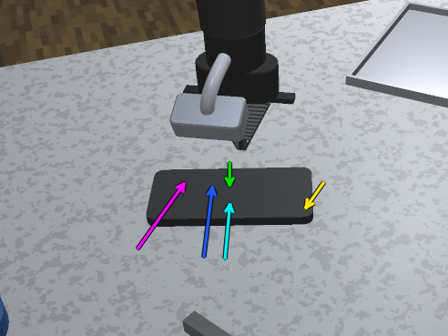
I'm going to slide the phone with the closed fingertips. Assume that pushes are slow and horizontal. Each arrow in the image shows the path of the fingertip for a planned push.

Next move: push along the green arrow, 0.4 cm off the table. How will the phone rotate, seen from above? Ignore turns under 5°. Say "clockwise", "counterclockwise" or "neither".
neither

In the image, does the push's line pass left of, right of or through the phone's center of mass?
Through it

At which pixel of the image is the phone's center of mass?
(231, 196)

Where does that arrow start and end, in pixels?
From (229, 162) to (229, 185)
